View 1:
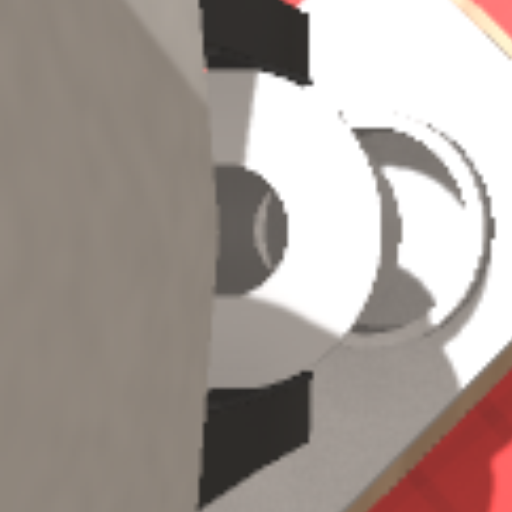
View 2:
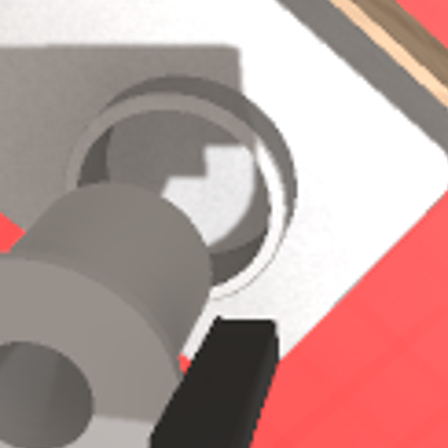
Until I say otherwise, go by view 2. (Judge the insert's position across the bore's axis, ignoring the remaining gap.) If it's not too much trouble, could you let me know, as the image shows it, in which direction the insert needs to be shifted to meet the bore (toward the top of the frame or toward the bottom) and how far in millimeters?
Toward the bottom of the frame, 1.4 mm
